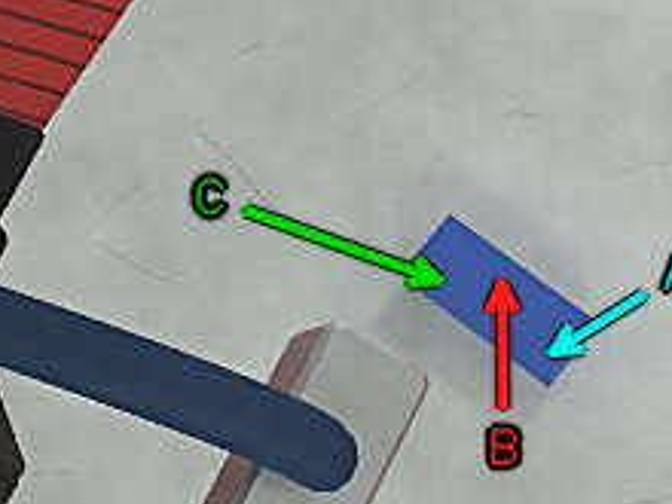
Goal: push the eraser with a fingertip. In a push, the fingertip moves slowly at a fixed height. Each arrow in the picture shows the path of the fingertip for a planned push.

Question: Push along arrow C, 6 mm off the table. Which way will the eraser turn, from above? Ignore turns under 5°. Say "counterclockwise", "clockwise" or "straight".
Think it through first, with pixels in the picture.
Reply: The push goes from (247, 211) to (438, 280).
In the picture, it goes mostly right.
The center of mass is at (499, 300).
The push's line passes through the center of mass.
Pushing right, through the center of mass, slides it with almost no turn.
Answer: straight
